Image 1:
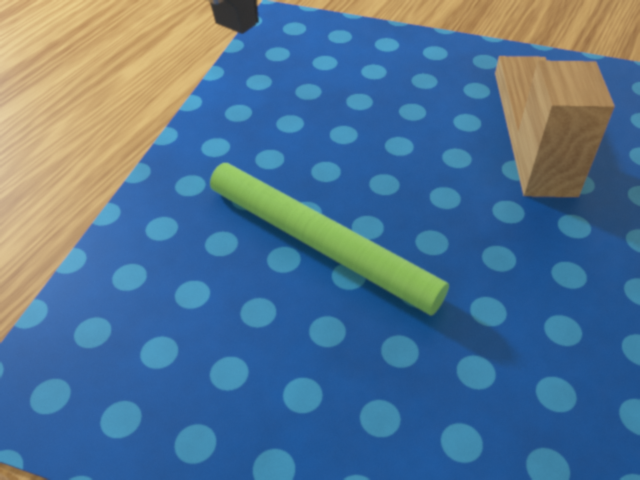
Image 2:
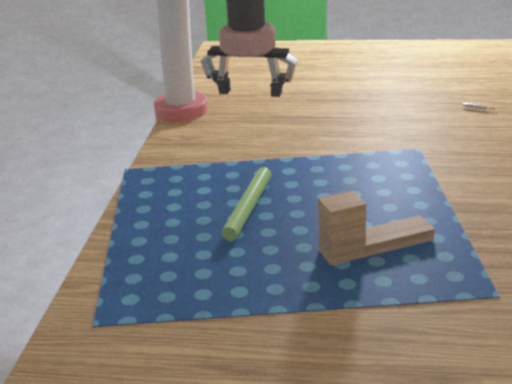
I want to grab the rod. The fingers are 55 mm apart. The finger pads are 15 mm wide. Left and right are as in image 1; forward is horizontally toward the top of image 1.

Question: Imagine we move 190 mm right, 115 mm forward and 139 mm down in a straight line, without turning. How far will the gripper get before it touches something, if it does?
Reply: About 215 mm
